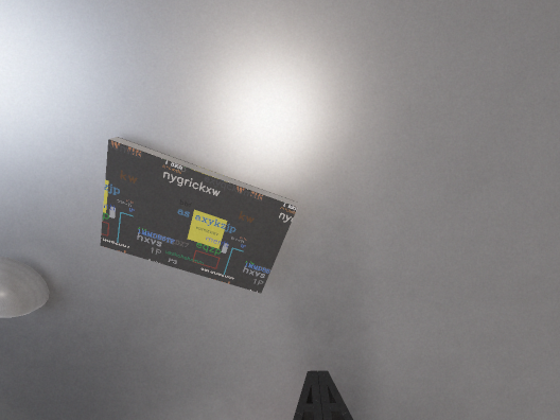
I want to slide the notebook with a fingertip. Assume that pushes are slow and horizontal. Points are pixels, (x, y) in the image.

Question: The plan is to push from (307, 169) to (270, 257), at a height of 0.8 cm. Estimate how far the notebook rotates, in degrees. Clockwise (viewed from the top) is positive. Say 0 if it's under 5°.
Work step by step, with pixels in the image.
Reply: In the image, it goes mostly down.
The center of mass is at (197, 224).
The push's line passes right of the center of mass.
Pushing down, right of the center of mass, turns it clockwise.
Answer: 31
